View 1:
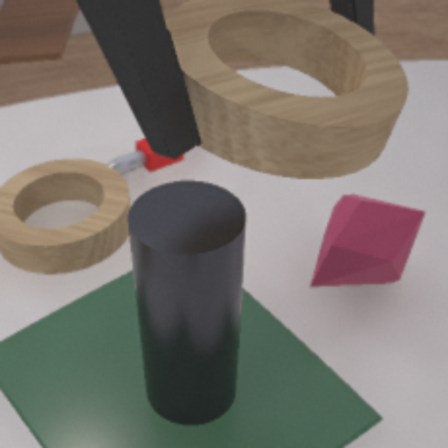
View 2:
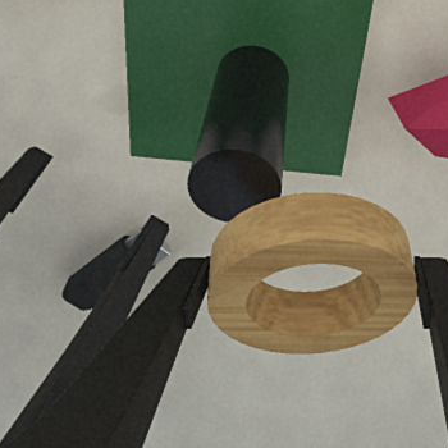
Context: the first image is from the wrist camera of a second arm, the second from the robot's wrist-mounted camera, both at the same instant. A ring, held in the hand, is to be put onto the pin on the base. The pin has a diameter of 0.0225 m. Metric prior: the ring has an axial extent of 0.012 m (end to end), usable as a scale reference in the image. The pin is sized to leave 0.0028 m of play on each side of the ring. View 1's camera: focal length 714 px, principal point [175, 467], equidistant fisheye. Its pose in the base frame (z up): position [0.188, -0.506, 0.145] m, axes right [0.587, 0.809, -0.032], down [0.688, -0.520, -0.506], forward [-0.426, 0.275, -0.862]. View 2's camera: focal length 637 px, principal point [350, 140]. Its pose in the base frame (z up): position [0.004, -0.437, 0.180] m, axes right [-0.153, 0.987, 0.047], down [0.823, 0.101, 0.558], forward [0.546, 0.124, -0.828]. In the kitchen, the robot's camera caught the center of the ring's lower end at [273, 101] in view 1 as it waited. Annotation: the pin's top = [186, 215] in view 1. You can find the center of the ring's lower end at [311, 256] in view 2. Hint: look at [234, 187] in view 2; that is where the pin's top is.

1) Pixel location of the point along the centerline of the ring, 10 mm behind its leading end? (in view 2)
[313, 295]
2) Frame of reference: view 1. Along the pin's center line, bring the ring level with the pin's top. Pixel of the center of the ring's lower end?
[267, 184]
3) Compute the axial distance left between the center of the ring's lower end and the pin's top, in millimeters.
19.5 mm
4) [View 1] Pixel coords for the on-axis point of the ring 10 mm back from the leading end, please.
[286, 57]
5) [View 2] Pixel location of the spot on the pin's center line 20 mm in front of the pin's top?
[225, 245]
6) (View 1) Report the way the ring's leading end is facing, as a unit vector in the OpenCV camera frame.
[-0.13, 0.42, 0.90]
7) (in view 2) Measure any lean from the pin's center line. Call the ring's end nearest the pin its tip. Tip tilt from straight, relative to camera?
10° toward the camera.
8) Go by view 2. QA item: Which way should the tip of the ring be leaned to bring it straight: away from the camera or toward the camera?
The tip should be leaned 10° away from the camera.
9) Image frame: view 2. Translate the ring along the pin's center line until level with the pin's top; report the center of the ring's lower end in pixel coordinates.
[311, 200]
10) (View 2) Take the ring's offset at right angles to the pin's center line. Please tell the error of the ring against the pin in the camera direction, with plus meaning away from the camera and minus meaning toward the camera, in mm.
+2.1 mm
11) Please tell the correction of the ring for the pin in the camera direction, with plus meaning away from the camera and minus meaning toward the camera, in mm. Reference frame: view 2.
-2.1 mm
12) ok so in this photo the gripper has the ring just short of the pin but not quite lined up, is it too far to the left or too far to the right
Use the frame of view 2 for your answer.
too far to the right
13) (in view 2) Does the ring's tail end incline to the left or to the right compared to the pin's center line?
right
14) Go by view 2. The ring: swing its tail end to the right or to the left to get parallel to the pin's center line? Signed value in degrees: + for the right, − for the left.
-4
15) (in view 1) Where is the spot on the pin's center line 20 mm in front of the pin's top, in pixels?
[184, 127]
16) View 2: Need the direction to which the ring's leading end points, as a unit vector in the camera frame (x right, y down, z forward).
[-0.10, -0.70, 0.71]
